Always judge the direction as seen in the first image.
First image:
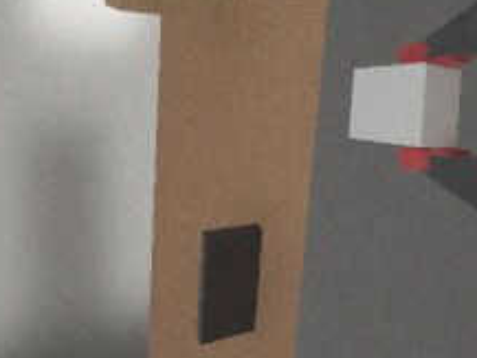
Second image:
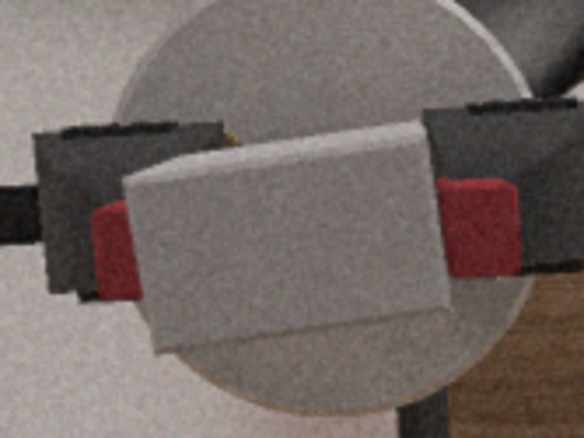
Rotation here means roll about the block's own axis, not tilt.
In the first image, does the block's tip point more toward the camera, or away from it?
Away

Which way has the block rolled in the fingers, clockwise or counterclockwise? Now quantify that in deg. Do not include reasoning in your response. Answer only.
Clockwise, 5°
